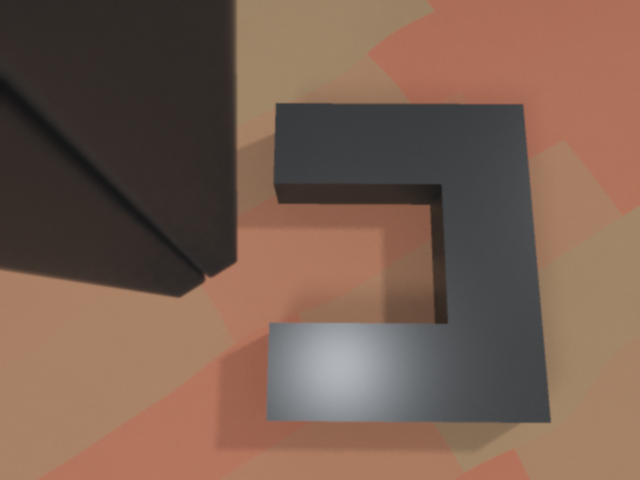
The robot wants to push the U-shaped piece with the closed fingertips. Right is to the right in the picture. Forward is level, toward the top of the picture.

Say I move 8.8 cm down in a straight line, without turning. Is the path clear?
Yes.
